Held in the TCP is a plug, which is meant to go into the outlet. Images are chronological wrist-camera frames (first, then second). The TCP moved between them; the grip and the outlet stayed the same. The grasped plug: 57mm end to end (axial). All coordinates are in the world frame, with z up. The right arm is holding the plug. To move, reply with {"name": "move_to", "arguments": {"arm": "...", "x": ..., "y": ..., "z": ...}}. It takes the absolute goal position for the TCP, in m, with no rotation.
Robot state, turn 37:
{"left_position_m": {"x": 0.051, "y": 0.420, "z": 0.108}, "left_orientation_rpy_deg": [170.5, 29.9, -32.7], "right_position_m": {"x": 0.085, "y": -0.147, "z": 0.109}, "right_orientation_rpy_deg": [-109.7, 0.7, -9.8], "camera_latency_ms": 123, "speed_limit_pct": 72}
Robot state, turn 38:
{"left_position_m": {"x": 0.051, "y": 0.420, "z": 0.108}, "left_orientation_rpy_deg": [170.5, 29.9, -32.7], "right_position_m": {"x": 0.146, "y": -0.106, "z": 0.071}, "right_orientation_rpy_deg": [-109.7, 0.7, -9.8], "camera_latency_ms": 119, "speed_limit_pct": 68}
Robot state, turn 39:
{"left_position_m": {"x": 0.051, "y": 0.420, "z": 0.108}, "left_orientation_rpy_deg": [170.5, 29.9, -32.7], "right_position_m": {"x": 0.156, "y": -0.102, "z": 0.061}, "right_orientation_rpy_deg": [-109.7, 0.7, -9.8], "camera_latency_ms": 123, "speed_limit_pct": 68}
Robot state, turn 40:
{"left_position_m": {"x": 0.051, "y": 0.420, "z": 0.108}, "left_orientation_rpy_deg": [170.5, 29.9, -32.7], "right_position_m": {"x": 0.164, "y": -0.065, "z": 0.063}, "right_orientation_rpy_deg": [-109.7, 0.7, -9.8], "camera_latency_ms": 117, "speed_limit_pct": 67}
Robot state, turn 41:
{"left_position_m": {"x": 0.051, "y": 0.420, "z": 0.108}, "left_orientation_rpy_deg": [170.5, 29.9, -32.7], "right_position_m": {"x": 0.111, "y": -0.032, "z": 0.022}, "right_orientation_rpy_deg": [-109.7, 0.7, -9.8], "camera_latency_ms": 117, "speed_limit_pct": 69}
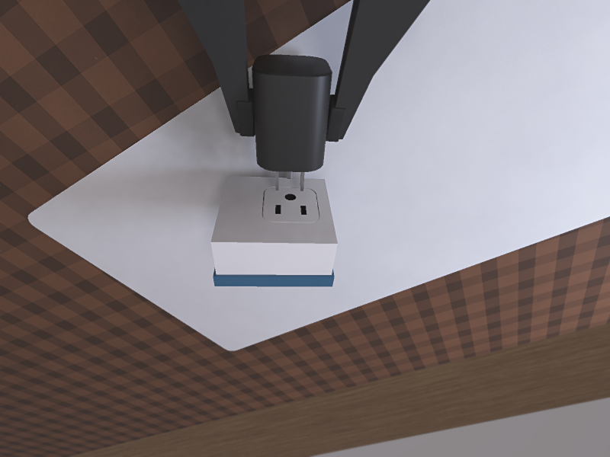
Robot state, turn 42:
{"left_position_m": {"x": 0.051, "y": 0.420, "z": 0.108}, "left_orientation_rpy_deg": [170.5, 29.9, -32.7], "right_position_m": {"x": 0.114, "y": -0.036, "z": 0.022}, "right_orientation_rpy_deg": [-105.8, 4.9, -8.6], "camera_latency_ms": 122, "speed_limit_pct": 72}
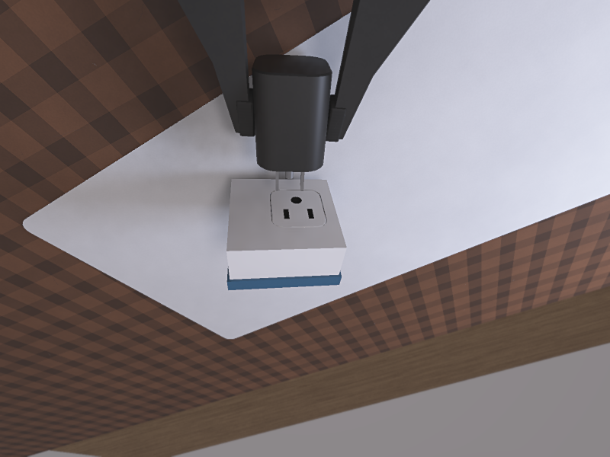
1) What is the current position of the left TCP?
{"x": 0.051, "y": 0.420, "z": 0.108}
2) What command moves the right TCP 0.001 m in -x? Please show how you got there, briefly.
Now at {"x": 0.114, "y": -0.036, "z": 0.022}
Move by {"x": -0.001, "y": 0.000, "z": 0.000}
x: 0.114 - 0.001 = 0.113
y: -0.036 + 0.000 = -0.036
z: 0.022 + 0.000 = 0.022
So: {"name": "move_to", "arguments": {"arm": "right", "x": 0.113, "y": -0.036, "z": 0.022}}
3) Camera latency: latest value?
122 ms
